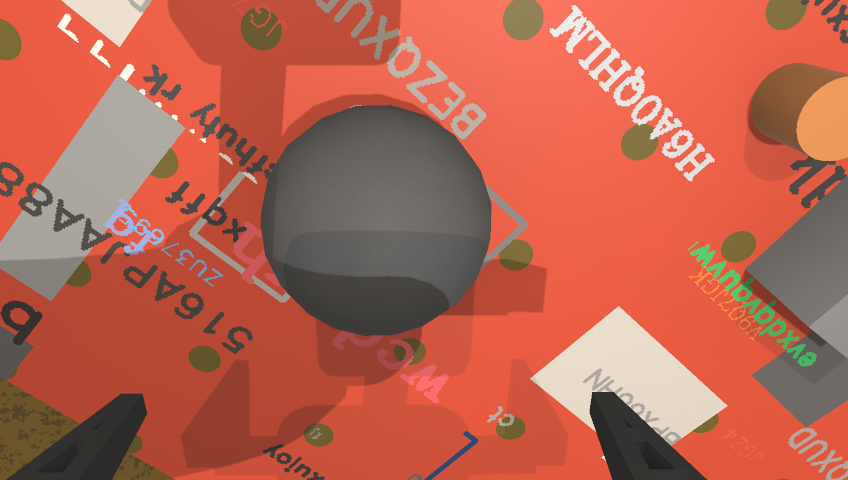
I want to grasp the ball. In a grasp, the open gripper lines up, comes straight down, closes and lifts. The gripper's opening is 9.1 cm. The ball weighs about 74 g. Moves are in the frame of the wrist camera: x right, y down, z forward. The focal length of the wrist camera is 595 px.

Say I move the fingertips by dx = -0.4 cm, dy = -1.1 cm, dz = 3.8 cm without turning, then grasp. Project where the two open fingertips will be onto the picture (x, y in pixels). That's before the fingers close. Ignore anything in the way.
(195, 323) and (534, 322)

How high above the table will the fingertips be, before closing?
4.5 cm

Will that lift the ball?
No
